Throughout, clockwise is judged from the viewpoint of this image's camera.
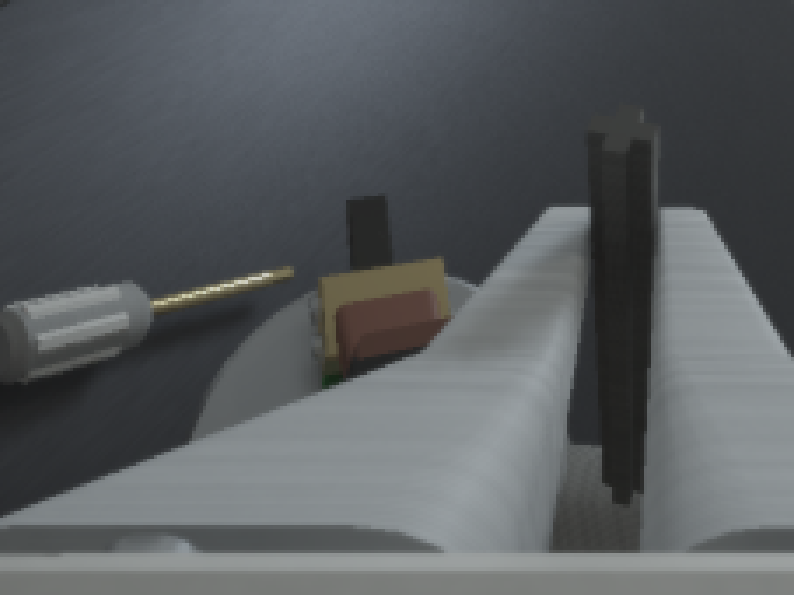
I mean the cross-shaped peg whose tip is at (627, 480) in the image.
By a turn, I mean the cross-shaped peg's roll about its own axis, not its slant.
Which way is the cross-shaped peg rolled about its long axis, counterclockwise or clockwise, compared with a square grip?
Clockwise

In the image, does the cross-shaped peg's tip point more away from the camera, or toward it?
Away
